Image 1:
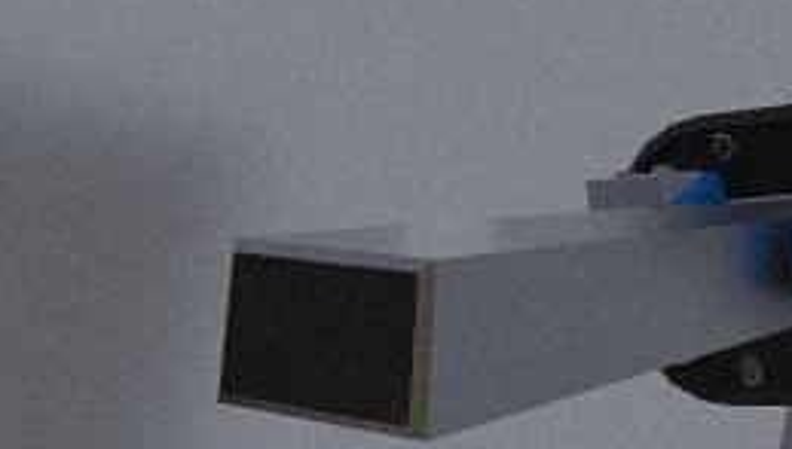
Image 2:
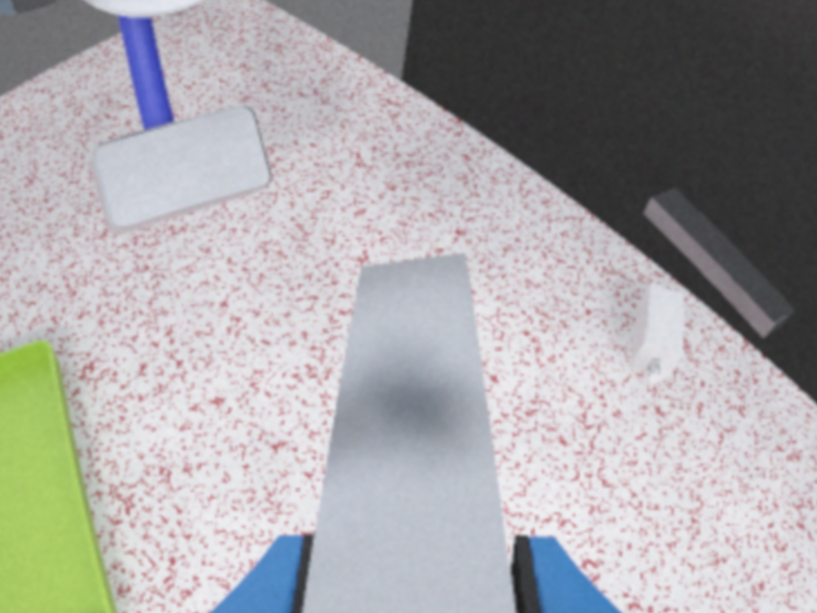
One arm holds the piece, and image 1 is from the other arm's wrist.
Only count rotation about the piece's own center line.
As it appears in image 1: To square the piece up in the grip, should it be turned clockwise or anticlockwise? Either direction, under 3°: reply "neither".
anticlockwise
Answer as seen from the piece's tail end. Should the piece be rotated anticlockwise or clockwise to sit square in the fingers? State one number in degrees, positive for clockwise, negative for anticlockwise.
8
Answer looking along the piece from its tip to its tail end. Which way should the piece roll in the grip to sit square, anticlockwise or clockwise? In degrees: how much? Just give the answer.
anticlockwise, 8°
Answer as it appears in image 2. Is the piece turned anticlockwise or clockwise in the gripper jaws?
anticlockwise
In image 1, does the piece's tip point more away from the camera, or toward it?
toward
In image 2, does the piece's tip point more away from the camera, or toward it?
away
